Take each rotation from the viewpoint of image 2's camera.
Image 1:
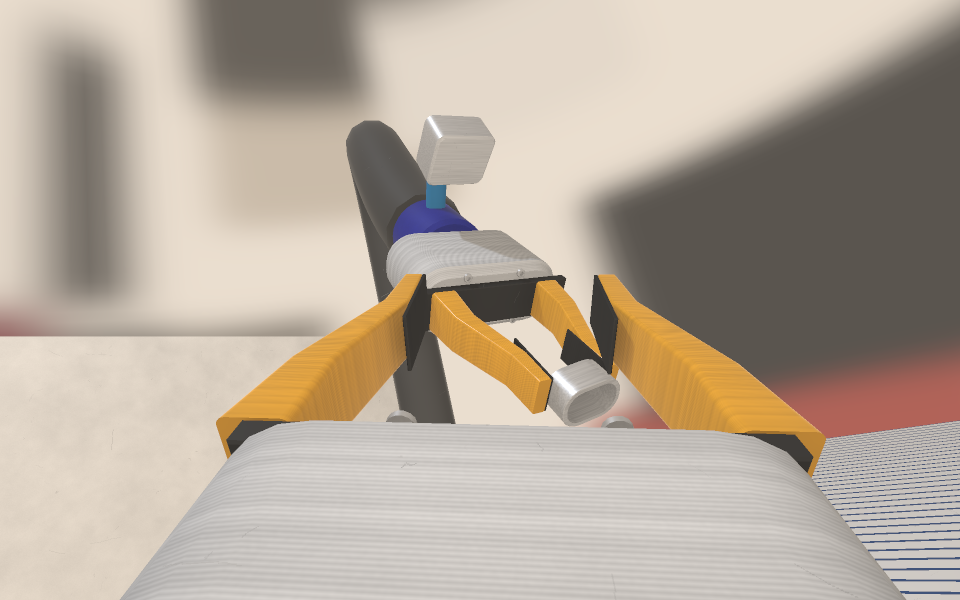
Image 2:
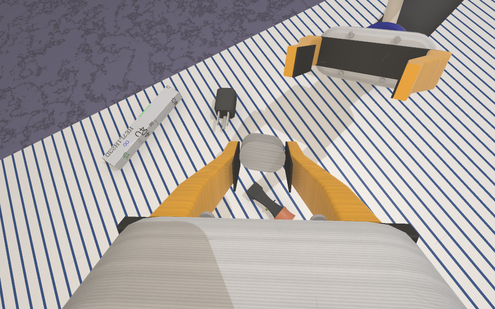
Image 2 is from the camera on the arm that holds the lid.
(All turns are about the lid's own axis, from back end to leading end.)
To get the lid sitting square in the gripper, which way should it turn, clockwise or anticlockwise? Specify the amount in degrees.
10° anticlockwise
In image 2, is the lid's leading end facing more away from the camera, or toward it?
away
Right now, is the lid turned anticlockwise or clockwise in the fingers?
clockwise
